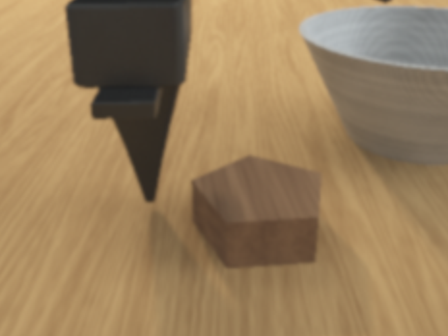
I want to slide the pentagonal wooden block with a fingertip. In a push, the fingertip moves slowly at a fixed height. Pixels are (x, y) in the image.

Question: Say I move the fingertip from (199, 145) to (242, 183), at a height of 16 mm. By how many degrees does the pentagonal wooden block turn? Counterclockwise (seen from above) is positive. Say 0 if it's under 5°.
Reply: 0
